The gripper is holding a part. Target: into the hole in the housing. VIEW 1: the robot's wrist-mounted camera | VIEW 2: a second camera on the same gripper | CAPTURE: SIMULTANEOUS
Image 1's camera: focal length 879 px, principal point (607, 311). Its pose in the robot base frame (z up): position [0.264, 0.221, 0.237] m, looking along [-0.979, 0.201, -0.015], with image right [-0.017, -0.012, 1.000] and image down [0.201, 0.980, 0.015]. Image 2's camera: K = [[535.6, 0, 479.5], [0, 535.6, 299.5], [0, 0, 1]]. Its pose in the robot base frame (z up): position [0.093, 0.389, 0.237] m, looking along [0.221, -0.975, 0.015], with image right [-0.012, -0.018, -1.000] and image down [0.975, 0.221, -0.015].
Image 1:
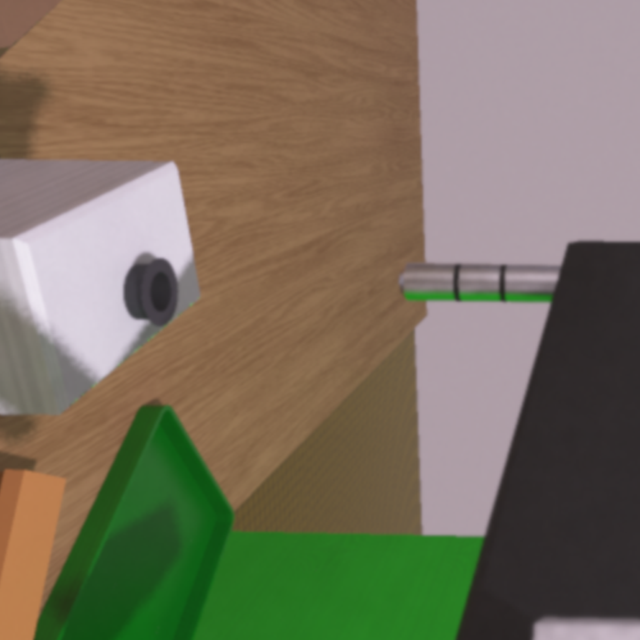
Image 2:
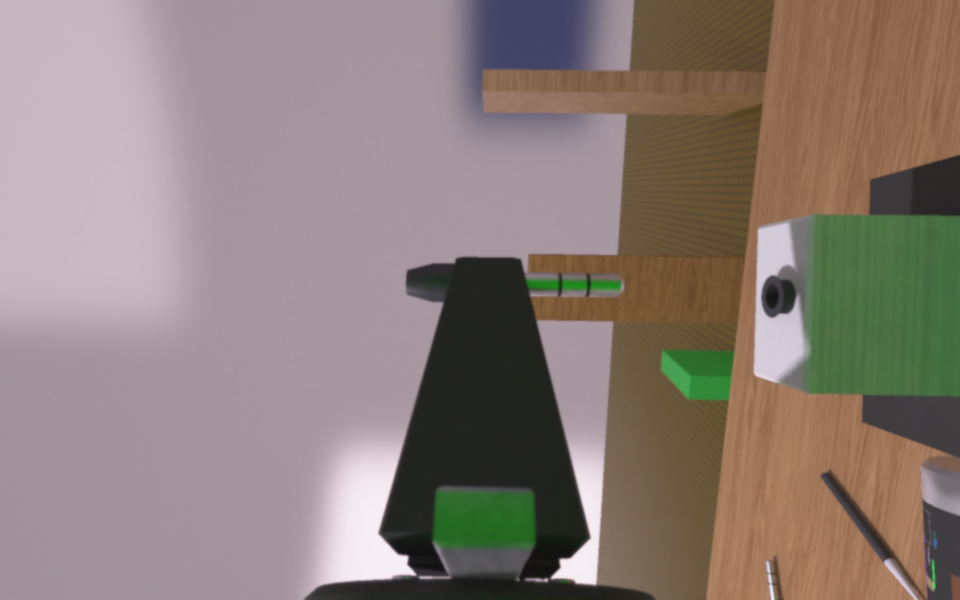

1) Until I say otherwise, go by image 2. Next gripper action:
Move the part 2.3 mm toward the bottom of the picture and 1.6 mm nearer to the camera. Then guide it straight in.
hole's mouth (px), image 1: (160, 292)
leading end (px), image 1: (402, 281)
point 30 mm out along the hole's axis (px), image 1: (341, 294)
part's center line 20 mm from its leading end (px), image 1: (522, 283)
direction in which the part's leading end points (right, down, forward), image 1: [-1.00, -0.02, 0.01]
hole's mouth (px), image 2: (772, 296)
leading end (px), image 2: (621, 285)
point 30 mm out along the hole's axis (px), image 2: (659, 294)
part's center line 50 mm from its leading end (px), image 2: (437, 282)
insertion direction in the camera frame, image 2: [1.00, 0.02, -0.01]
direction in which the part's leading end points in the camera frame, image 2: [1.00, 0.02, -0.01]
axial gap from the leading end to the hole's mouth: 39.6 mm
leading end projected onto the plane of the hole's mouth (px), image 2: (769, 287)
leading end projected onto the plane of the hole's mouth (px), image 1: (165, 278)
